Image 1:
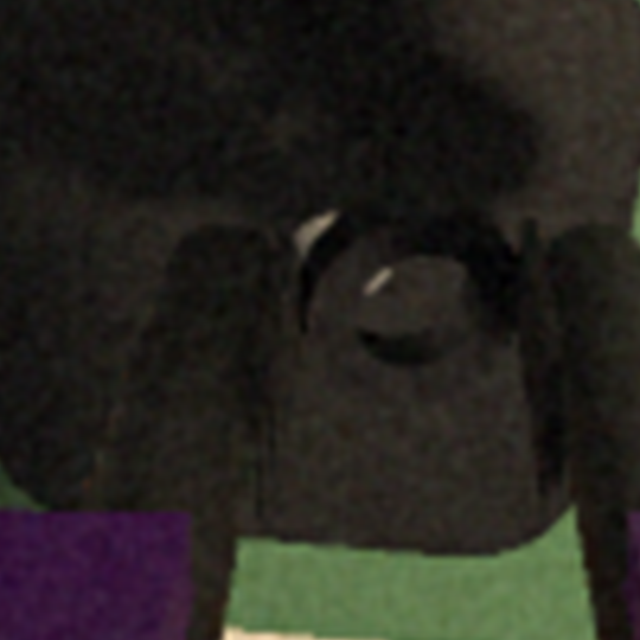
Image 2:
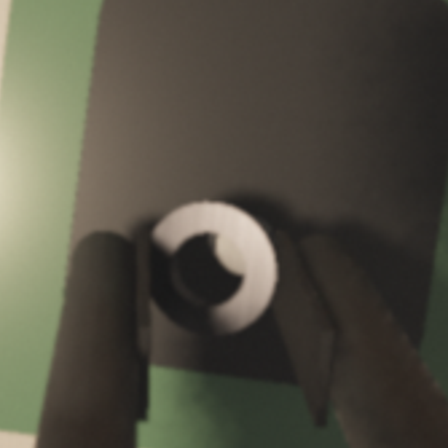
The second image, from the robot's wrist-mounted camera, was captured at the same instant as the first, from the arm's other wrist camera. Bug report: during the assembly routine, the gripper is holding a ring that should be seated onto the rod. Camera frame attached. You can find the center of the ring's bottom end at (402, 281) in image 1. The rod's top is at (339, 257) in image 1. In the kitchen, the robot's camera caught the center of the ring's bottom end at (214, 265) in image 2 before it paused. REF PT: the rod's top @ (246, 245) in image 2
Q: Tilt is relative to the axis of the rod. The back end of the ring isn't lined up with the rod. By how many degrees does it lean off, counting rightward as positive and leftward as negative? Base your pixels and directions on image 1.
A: +16°
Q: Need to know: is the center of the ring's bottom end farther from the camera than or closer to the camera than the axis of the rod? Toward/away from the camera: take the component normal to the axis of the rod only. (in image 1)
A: closer
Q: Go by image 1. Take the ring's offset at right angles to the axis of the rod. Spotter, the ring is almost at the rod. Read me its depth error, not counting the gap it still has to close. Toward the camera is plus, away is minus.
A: +3 mm
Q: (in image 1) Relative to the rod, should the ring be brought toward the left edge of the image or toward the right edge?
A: It should be brought toward the left edge.
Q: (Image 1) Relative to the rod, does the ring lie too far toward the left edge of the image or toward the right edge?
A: It lies too far toward the right edge.
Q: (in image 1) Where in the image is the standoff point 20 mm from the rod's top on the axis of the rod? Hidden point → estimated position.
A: (333, 380)
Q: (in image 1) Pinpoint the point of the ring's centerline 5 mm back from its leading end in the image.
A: (417, 310)
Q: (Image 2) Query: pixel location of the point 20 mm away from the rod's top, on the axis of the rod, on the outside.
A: (263, 258)
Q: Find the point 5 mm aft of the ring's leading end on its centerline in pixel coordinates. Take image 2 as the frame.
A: (208, 269)
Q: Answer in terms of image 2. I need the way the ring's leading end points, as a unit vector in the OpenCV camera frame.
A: [0.30, -0.05, 0.95]
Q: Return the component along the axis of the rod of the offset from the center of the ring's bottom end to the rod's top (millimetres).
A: 8
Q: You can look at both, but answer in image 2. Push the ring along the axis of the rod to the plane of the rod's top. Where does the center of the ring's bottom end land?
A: (209, 259)
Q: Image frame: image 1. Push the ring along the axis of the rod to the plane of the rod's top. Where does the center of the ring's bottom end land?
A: (402, 235)
